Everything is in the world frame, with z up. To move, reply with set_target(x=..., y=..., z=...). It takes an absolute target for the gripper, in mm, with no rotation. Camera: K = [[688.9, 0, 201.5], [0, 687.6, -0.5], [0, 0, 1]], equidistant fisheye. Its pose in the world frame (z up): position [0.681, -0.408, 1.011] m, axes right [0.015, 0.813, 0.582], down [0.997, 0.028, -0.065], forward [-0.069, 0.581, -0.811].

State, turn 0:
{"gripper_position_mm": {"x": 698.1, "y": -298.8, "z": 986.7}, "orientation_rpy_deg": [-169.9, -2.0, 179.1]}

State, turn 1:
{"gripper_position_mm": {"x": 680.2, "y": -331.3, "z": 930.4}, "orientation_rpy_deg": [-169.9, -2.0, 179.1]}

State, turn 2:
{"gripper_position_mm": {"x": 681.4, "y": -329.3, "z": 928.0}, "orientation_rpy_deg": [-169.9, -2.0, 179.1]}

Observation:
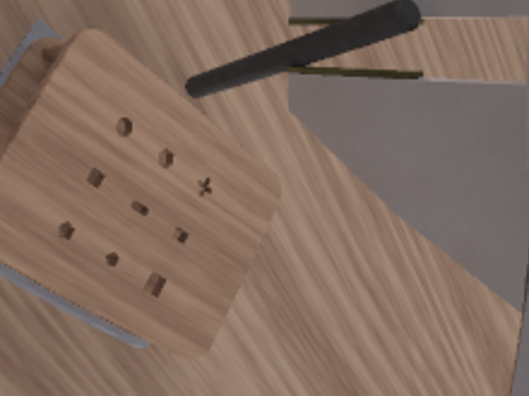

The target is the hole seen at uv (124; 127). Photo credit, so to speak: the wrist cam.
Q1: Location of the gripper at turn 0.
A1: {"x": 698.1, "y": -298.8, "z": 986.7}

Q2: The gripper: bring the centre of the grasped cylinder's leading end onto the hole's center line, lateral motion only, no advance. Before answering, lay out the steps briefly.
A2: Now at {"x": 681.4, "y": -329.3, "z": 928.0}
Move by {"x": 9.4, "y": 4.4, "z": 0.4}
x: 681.4 + 9.4 = 690.8
y: -329.3 + 4.4 = -324.9
z: 928.0 + 0.4 = 928.4
=> set_target(x=690.8, y=-324.9, z=928.4)
